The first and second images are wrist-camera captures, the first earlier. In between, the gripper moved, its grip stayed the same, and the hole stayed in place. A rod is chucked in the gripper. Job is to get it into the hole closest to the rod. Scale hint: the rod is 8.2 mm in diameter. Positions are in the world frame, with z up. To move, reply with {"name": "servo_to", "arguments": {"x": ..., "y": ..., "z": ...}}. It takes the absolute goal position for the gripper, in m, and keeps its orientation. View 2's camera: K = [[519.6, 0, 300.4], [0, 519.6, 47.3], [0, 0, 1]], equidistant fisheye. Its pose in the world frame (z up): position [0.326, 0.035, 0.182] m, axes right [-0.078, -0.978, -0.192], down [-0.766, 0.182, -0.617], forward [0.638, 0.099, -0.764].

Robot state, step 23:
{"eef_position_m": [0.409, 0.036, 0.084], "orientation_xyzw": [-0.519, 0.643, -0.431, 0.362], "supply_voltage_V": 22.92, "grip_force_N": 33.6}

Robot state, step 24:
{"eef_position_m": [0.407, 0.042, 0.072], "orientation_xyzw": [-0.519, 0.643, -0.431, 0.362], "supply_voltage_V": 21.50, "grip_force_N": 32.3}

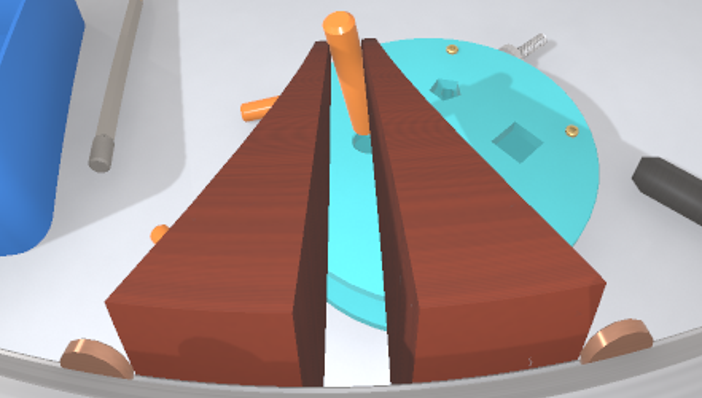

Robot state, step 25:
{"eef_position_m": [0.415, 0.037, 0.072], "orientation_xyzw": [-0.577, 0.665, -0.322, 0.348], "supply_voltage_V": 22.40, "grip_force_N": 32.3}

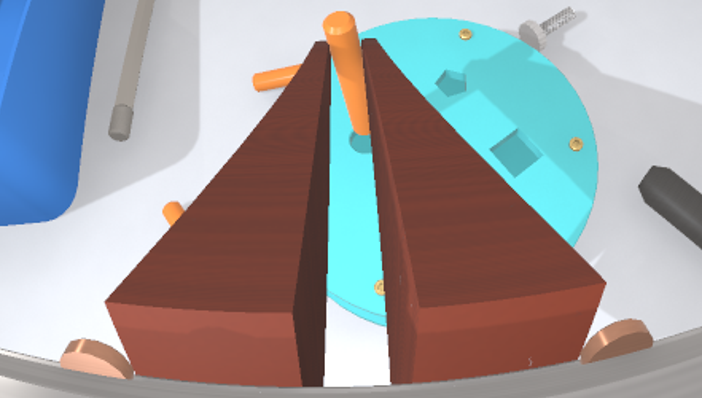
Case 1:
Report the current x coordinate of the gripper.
0.415
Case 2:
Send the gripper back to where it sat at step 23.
{"name": "servo_to", "arguments": {"x": 0.409, "y": 0.036, "z": 0.084}}
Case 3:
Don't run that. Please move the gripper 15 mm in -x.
{"name": "servo_to", "arguments": {"x": 0.400, "y": 0.037, "z": 0.072}}
